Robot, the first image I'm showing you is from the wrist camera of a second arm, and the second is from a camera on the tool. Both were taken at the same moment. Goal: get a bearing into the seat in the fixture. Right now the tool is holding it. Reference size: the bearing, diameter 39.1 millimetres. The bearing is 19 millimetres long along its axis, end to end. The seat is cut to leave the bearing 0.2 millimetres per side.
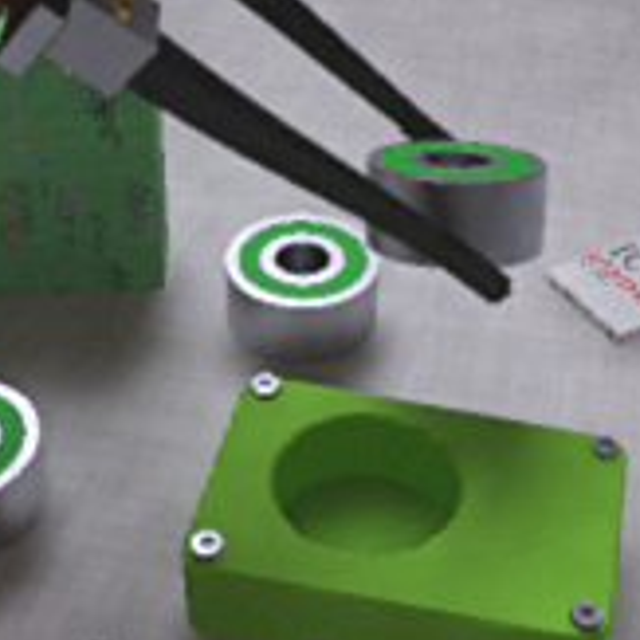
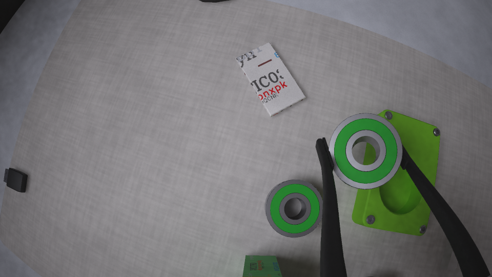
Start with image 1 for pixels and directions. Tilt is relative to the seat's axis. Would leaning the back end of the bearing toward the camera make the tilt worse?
No

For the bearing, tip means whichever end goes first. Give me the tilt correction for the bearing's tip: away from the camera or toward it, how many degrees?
Away from the camera, 19.2°

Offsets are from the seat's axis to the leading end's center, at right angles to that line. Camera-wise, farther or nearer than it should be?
Farther

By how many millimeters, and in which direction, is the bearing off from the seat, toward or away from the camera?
47.3 mm away from the camera

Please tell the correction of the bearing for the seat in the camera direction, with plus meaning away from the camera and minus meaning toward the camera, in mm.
-47.3 mm

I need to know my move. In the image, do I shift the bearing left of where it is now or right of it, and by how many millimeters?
Left of it, 13.2 mm

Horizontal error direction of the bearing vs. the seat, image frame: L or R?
R

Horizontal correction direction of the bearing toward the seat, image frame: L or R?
L

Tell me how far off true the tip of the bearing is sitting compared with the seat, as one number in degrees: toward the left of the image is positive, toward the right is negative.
-3.6°

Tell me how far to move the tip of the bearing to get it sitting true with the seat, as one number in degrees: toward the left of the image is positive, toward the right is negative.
3.6°

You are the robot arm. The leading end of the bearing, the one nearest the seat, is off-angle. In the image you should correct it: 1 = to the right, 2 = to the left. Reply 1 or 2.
2
